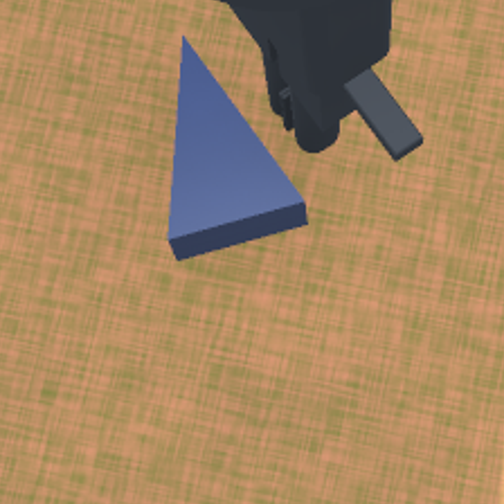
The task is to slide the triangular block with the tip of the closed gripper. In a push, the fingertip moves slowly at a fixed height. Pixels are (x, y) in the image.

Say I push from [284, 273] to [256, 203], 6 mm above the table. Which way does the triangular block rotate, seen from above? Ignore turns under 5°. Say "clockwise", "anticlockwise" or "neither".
anticlockwise

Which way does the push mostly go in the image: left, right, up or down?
up
